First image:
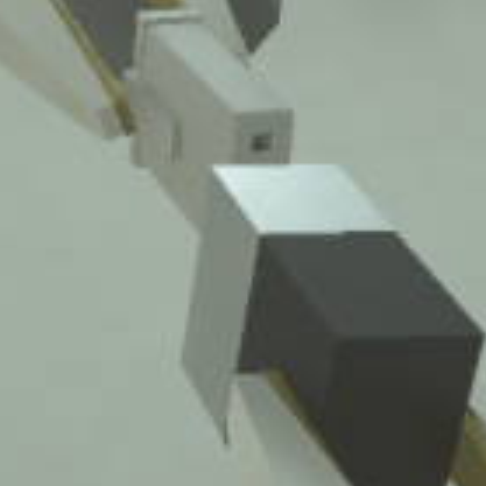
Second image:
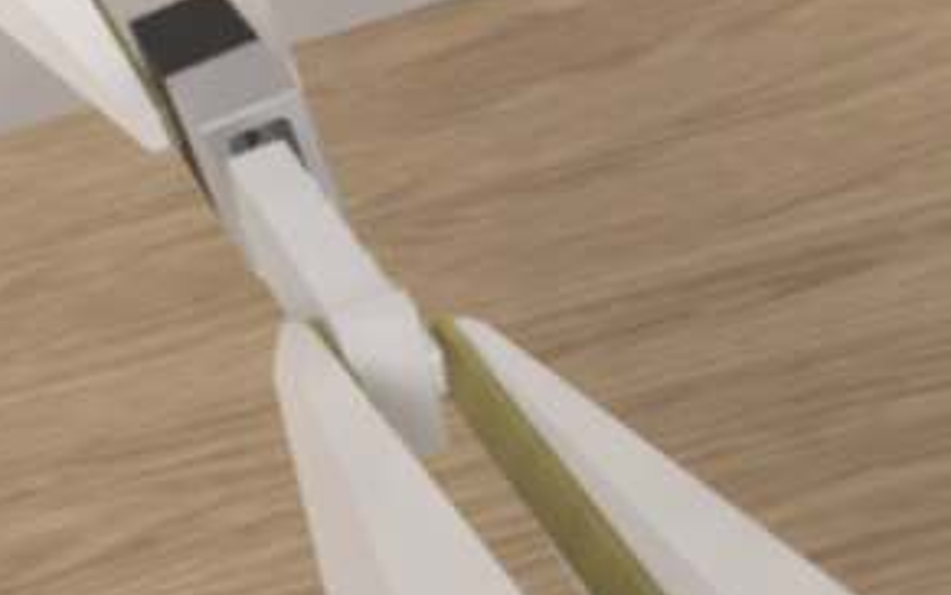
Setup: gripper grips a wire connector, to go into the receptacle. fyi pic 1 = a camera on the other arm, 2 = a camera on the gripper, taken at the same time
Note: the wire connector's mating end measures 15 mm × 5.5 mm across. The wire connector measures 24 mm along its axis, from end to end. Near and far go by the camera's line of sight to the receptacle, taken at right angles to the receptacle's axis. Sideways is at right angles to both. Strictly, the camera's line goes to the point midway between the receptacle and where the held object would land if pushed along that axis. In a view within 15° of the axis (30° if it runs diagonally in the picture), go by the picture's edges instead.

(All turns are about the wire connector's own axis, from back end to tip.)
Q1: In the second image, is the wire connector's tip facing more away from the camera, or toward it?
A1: Away
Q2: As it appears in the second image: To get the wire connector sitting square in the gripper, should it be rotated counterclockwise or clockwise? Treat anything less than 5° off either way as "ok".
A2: Clockwise
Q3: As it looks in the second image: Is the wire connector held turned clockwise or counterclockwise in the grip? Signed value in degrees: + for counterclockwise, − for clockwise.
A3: 22
